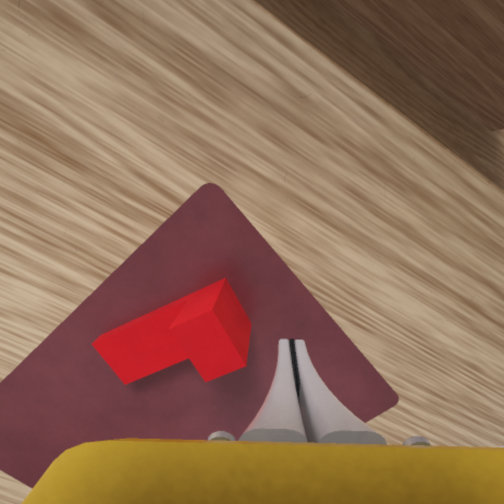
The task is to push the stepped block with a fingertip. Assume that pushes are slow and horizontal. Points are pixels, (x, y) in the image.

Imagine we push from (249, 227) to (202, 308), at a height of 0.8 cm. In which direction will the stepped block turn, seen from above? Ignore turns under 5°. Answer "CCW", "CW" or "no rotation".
CW
